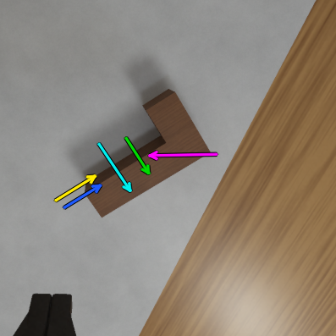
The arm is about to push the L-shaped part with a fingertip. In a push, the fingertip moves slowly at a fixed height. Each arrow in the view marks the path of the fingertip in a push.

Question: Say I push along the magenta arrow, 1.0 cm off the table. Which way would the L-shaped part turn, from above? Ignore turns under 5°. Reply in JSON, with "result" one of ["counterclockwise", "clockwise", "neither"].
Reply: {"result": "counterclockwise"}
